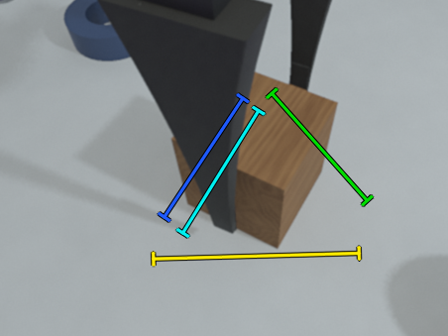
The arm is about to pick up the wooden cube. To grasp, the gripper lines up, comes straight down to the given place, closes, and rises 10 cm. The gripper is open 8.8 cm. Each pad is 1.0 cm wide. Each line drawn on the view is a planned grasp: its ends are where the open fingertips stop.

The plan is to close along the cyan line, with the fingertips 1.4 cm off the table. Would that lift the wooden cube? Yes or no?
Yes
